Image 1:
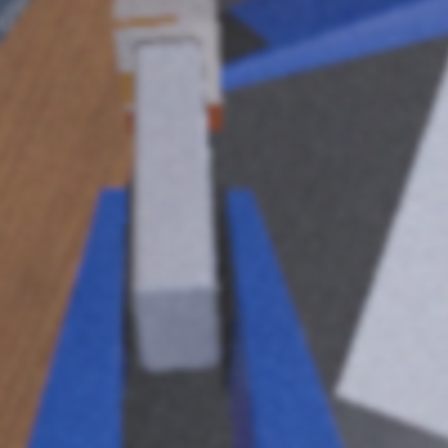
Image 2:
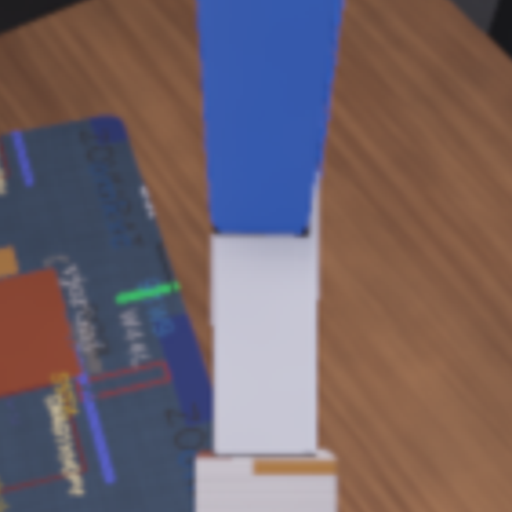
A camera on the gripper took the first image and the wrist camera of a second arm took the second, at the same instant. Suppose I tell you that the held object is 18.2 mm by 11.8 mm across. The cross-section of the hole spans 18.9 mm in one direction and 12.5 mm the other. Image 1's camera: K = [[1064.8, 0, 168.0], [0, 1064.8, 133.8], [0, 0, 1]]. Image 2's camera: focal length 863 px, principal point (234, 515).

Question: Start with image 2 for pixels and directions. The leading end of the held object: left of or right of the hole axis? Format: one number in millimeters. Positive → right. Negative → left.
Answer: 0
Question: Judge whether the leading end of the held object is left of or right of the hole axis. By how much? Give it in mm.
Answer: 0 mm
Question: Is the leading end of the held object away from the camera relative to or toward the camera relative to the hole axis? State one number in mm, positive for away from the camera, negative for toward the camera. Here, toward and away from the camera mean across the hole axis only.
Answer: 0
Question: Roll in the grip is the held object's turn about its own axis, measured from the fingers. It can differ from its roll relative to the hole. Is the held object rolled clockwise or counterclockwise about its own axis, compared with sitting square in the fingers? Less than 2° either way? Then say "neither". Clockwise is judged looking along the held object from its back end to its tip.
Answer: Counterclockwise
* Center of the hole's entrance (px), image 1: (170, 80)
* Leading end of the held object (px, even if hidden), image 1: (170, 81)
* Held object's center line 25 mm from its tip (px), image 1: (173, 170)
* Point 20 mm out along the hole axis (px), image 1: (172, 150)
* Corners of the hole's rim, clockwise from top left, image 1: (131, 41), (201, 36), (206, 118), (141, 122)
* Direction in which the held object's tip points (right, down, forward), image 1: [-0.01, -0.63, 0.77]
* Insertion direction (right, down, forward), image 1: [-0.02, -0.63, 0.77]
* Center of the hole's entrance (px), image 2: (264, 454)
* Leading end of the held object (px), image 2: (263, 453)
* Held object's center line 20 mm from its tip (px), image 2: (264, 342)
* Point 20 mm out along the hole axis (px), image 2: (264, 343)
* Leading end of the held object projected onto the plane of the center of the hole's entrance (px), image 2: (263, 454)
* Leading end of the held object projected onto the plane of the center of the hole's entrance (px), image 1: (170, 80)
